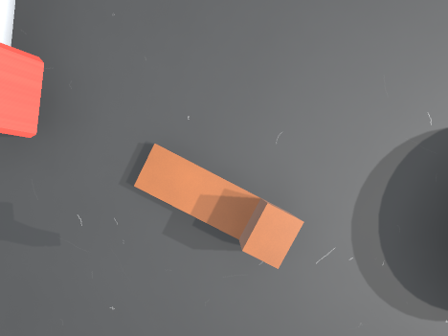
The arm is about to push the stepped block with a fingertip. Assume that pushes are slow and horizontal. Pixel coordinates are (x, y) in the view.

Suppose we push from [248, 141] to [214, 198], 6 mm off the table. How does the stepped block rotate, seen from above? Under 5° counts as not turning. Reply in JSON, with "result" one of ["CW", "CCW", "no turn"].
{"result": "CCW"}

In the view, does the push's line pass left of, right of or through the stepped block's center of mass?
Left of it

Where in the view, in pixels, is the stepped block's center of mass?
[235, 212]
